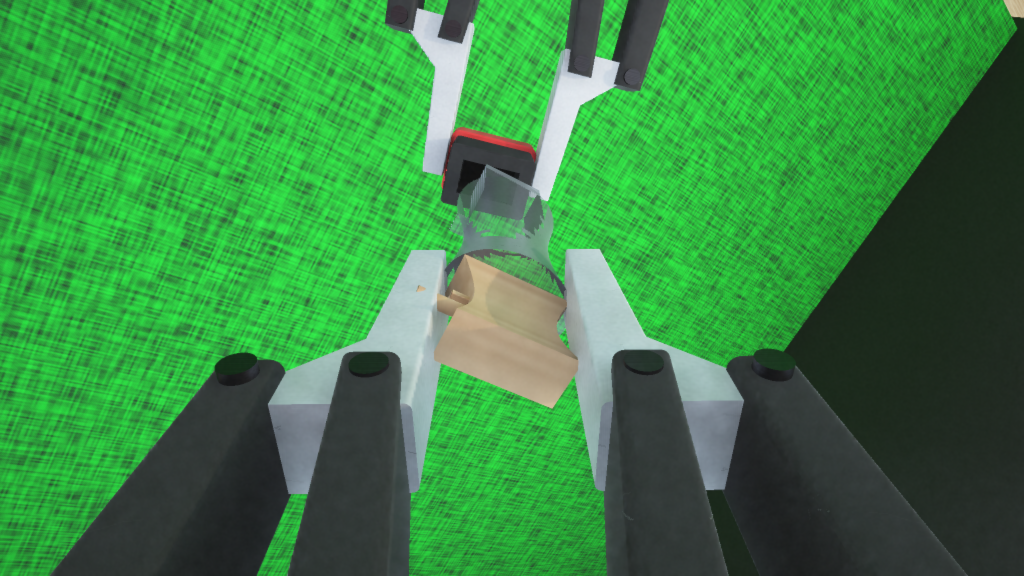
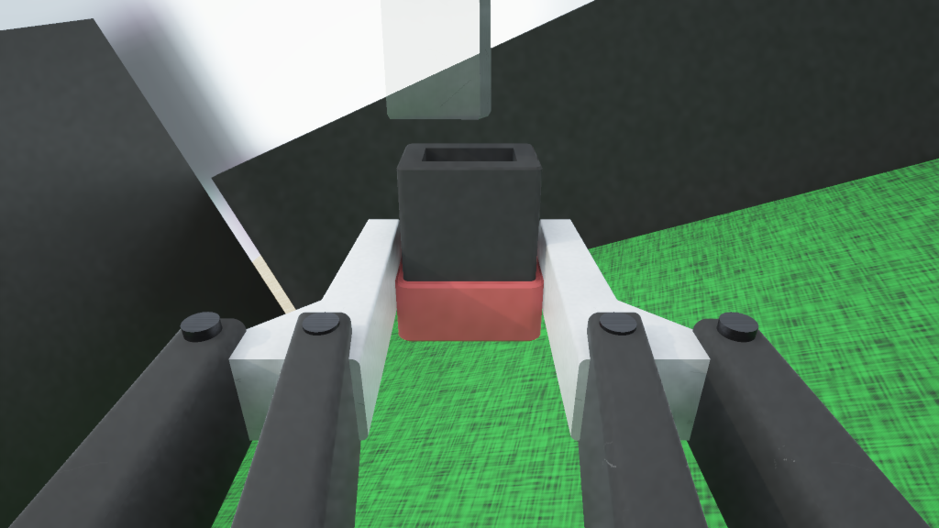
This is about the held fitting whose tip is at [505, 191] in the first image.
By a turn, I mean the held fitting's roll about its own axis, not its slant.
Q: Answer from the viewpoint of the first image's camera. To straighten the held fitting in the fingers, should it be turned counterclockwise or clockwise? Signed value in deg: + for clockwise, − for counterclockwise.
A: -27

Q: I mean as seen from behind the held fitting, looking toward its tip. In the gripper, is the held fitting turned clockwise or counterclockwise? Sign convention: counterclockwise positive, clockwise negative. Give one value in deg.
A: -27
